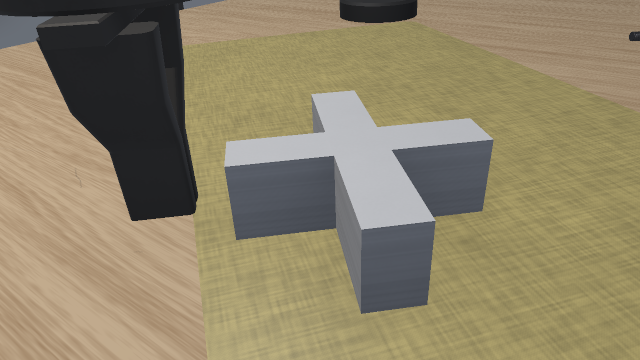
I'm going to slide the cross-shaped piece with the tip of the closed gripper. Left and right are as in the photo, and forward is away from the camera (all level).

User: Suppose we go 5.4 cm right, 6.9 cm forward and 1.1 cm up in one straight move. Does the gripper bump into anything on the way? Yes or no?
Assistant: Yes
